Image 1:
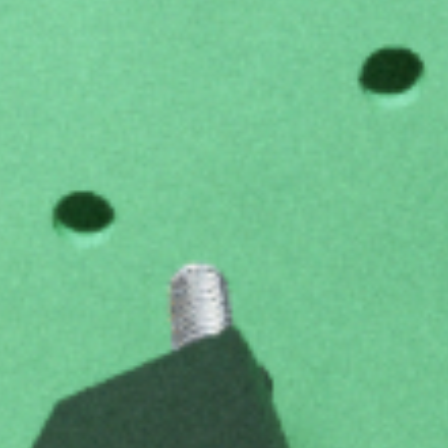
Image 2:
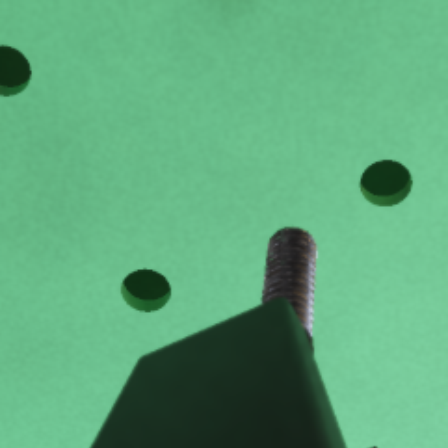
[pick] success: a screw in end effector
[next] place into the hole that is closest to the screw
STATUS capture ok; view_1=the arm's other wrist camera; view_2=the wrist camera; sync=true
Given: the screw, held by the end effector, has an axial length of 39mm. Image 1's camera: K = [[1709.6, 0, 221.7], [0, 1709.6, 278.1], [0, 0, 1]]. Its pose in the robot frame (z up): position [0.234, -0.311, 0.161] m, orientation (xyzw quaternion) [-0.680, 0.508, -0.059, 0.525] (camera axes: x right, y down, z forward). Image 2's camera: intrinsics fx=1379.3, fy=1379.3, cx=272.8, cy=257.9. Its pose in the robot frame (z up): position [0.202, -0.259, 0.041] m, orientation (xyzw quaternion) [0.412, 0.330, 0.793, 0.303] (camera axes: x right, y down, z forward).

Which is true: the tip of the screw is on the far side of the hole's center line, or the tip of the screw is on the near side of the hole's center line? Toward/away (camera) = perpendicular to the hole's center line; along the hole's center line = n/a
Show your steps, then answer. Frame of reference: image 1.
Image 1: leading end at [198, 288], hole at [83, 219]
Image 2: leading end at [292, 246], hole at [386, 183]
Let g be the gap along the axis, d the offset away from image 1's camera, and s the offset to the right in image 1
s ≈ 10.0 mm
In image 1 it looks 4.1 mm out along the axis: 0.47 g + 0.88 d - 0.06 s = 4.1
In image 2 it looks 4.6 mm out along the axis: 0.45 g - 0.86 d - 0.25 s = 4.6
Solving: g = 12.9 mm, d = -1.5 mm
Answer: Near side
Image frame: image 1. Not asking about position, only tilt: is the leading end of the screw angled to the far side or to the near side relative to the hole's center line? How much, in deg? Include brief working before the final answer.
Leading end at [198, 288]
10 mm back along its center line: [204, 351]
If it were straight, that would be at [196, 355]
The difference has a component of 4.3 px to the near side
At about 11.32 px/mm, that's 4.3 / 11.32 = 0.4 mm
Its back end leans asin(0.4 / 10) = 2° that way, so its leading end points to the far side
Answer: 2 deg to the far side
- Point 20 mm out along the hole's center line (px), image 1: [65, 341]
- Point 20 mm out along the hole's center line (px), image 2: [401, 279]
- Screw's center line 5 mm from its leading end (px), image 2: [290, 273]
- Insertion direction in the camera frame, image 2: [0.00, -0.50, 0.87]
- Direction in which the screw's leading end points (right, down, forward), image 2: [0.06, -0.52, 0.85]
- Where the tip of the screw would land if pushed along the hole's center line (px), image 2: [291, 187]
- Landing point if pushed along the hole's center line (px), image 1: [200, 214]
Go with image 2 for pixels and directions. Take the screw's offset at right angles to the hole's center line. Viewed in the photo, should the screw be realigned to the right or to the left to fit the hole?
Right
